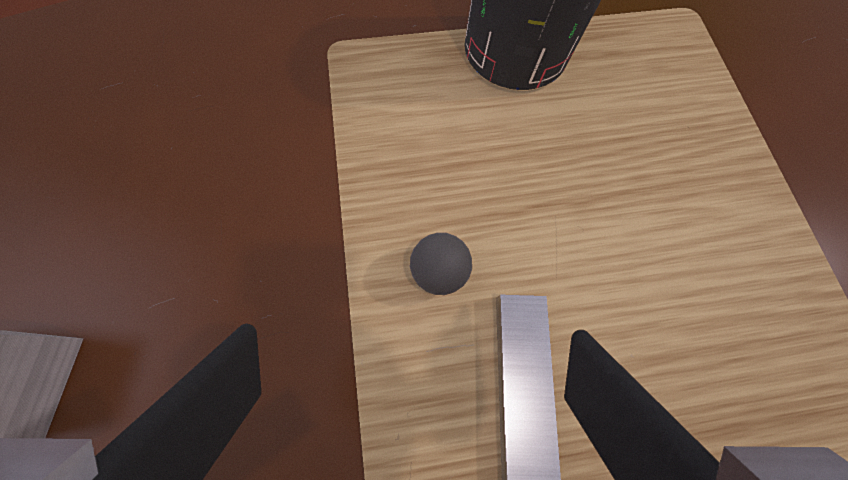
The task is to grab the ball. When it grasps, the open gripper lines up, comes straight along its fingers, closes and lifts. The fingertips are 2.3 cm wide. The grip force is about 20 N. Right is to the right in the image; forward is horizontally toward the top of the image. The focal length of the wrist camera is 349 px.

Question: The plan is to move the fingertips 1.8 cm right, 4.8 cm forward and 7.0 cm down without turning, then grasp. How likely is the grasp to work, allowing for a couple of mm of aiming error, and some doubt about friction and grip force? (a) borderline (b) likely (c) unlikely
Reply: a
